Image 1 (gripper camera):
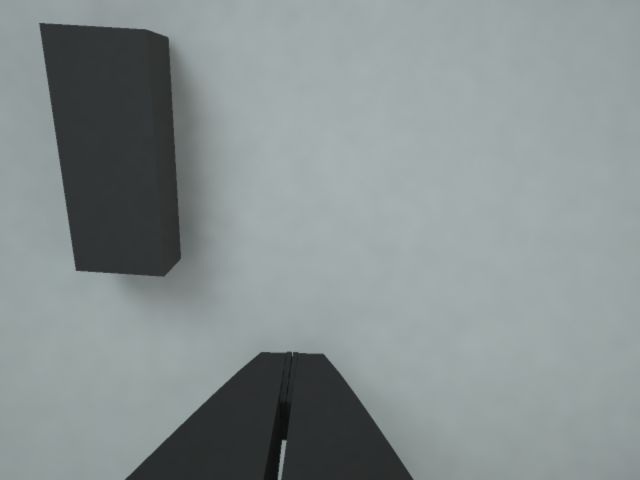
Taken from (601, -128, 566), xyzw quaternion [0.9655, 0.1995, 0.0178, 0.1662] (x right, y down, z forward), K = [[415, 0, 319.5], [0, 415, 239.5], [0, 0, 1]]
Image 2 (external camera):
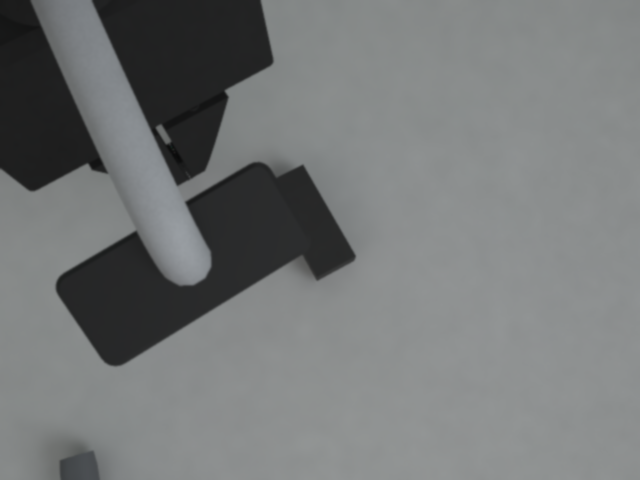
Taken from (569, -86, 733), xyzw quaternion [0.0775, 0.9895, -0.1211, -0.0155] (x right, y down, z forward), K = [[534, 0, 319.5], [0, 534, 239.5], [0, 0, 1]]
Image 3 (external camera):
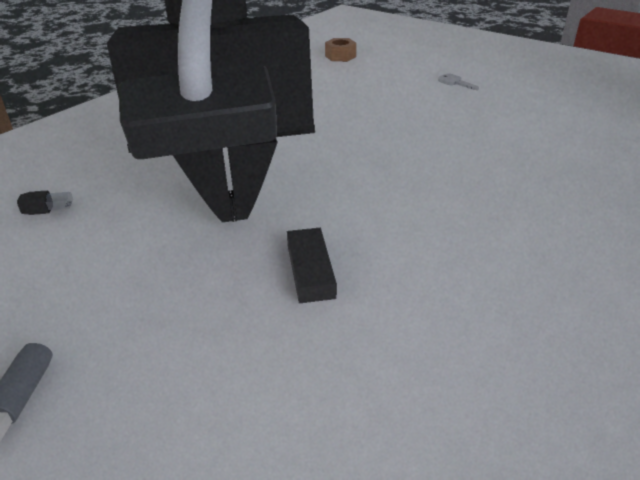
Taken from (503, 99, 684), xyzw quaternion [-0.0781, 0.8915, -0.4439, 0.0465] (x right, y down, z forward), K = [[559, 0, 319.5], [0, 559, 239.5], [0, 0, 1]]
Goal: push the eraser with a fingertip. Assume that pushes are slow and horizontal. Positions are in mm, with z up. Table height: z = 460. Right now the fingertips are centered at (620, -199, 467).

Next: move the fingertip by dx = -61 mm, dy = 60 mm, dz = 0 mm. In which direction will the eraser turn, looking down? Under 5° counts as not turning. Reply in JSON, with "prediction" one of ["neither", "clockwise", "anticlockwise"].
{"prediction": "anticlockwise"}

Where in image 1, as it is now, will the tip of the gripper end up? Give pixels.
(139, 70)

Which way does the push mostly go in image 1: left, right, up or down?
up

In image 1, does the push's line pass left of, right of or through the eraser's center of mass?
Right of it

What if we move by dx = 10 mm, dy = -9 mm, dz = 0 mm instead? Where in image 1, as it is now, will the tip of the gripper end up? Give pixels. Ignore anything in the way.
(314, 406)

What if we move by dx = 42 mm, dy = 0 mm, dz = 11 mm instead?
(434, 451)
